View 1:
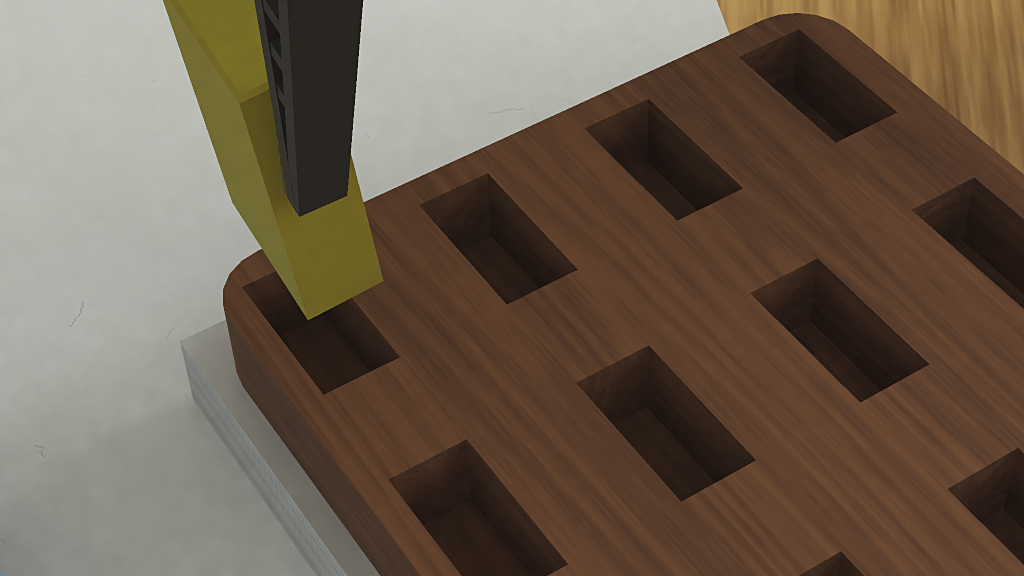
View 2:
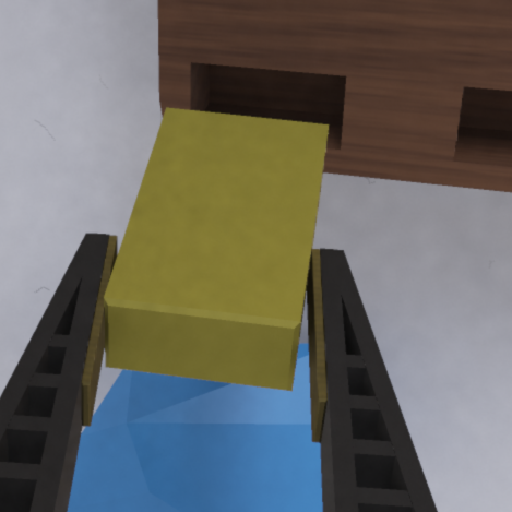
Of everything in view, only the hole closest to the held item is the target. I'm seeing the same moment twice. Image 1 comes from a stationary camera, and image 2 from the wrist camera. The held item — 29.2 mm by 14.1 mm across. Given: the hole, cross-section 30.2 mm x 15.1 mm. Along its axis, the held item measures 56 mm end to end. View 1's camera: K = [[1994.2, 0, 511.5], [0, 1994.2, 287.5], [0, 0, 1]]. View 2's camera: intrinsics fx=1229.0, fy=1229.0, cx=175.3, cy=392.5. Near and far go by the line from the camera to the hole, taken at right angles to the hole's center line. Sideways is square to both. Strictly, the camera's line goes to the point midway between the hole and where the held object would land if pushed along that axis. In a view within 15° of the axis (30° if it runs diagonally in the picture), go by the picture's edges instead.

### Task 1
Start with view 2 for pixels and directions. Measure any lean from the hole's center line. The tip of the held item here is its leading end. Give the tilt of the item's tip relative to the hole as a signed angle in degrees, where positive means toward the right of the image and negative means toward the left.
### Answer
-7°
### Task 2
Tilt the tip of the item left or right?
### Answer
Right
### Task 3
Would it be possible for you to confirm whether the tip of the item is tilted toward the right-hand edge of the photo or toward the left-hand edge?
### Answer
It is tilted toward the left-hand edge.
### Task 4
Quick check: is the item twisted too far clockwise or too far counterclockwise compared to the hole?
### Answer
clockwise
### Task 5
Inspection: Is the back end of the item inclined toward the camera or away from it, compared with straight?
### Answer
The back end is inclined 5° away from the camera.
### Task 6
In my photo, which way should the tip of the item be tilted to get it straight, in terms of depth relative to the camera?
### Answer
Away from the camera
